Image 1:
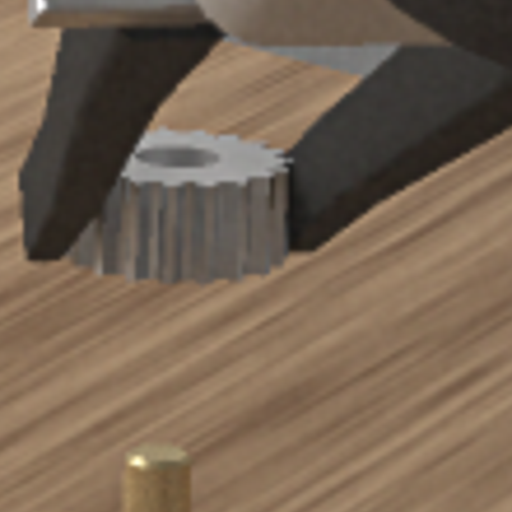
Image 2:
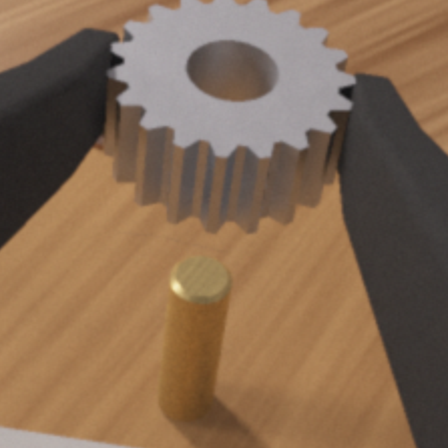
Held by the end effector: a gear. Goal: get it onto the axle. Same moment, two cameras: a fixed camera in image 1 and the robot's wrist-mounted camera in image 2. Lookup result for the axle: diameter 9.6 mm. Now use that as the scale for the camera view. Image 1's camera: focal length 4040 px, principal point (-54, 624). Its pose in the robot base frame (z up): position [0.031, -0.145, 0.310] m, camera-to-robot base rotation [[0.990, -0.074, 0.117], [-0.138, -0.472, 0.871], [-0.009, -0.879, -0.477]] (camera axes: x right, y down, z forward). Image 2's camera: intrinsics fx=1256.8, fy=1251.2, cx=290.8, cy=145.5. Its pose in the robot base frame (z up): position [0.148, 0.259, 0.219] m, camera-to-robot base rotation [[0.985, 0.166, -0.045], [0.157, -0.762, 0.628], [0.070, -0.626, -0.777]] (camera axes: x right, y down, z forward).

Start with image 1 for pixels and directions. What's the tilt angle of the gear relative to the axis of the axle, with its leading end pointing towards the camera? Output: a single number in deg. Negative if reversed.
0
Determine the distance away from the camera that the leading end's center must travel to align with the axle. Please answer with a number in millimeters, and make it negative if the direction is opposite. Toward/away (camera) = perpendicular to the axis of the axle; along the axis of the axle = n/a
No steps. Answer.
1.7
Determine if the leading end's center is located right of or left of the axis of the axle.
right
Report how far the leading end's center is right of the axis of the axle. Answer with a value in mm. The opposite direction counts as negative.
0.9
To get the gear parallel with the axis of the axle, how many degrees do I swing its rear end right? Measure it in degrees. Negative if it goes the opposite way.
0
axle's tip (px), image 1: (158, 452)
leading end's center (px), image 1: (173, 253)
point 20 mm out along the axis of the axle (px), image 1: (164, 317)
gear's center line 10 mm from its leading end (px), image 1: (176, 183)
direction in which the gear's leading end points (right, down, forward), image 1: [-0.02, 0.93, 0.36]
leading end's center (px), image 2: (222, 146)
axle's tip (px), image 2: (201, 276)
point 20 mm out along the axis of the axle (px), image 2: (214, 186)
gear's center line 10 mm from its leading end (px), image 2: (229, 92)
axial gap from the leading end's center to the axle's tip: 29.8 mm
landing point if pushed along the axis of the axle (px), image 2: (202, 285)
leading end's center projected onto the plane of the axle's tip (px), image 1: (164, 456)
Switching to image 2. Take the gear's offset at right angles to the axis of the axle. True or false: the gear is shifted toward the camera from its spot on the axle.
True
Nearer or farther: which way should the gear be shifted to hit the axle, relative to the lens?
Farther
